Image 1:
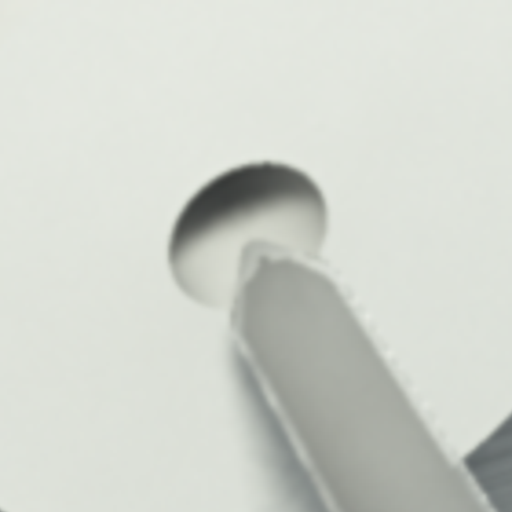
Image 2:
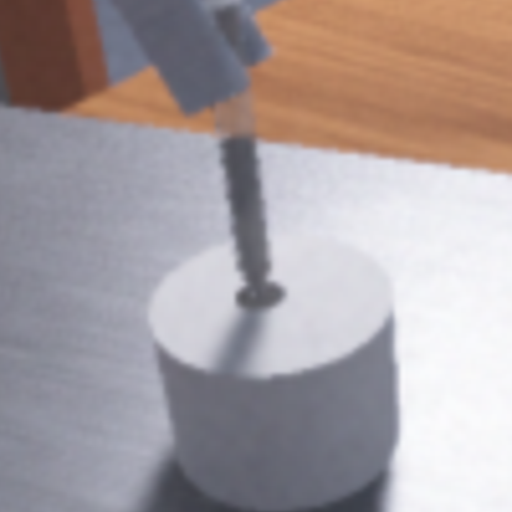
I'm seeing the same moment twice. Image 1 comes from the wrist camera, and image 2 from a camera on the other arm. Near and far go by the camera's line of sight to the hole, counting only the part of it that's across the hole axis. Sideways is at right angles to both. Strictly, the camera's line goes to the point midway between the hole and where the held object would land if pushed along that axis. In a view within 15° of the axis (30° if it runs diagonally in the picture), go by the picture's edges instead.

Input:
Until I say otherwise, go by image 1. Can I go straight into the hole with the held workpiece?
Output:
Yes. It's lined up and straight, so guide it straight in.
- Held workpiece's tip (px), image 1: (254, 251)
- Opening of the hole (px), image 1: (249, 236)
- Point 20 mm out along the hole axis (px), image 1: (348, 401)
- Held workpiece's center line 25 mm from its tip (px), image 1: (383, 465)
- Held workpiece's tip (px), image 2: (259, 298)
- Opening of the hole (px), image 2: (260, 295)
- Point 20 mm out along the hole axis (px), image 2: (250, 217)
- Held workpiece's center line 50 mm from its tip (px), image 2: (230, 89)
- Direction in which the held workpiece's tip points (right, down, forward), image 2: [0.09, 0.82, 0.57]
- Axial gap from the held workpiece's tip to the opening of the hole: 0.2 mm
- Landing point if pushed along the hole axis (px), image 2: (259, 298)
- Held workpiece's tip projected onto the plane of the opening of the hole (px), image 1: (253, 250)
